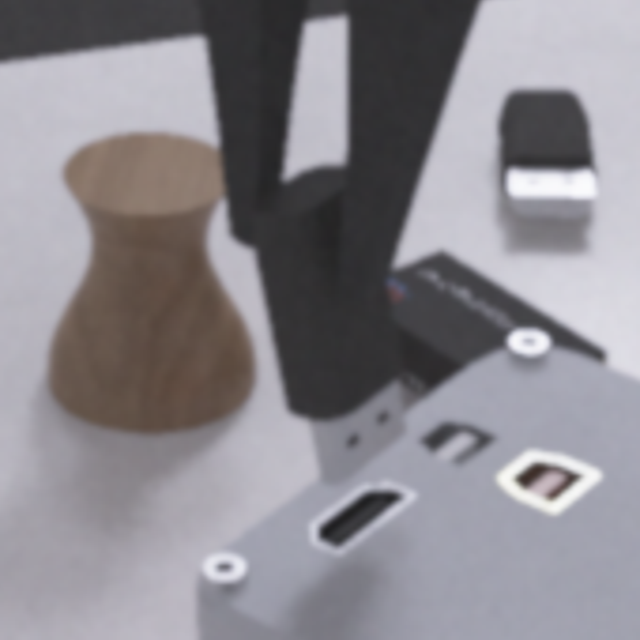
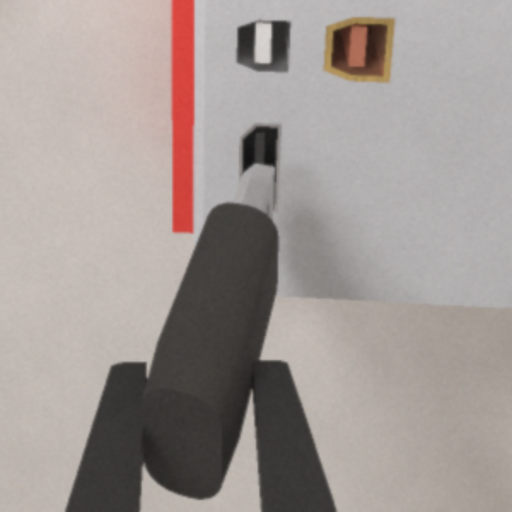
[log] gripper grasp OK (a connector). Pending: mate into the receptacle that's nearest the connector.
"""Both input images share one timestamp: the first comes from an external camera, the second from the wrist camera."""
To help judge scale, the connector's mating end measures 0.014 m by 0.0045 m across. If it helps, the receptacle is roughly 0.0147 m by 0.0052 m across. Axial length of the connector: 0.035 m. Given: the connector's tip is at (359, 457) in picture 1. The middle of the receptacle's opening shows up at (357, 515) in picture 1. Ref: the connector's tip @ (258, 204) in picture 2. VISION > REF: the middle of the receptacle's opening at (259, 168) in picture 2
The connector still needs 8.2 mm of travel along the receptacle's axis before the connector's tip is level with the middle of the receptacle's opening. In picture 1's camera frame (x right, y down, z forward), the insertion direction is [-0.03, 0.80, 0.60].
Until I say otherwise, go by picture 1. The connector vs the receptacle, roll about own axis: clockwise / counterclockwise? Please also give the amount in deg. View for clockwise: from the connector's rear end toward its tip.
Counterclockwise, 1°

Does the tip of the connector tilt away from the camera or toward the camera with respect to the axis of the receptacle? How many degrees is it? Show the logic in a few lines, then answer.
If it were straight, the connector would be seen about 56° from end-on
It's seen about 63° from end-on
Its rear end leans 63 - 56 = 7° away from the camera, so its tip points toward the camera
=> Toward, 7°
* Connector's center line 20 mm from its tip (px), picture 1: (329, 307)
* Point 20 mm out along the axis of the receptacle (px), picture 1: (361, 376)
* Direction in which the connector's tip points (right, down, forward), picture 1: [0.17, 0.85, 0.49]
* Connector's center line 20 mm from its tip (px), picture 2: (220, 321)
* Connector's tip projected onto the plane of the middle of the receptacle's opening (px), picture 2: (257, 166)
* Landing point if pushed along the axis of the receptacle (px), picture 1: (357, 513)

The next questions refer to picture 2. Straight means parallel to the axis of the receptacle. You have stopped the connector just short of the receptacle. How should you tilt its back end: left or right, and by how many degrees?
Right, 13°

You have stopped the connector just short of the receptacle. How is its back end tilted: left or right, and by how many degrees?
Left, 13°

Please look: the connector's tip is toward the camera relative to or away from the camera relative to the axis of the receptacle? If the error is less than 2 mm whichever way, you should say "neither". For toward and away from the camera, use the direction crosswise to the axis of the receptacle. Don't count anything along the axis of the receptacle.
neither
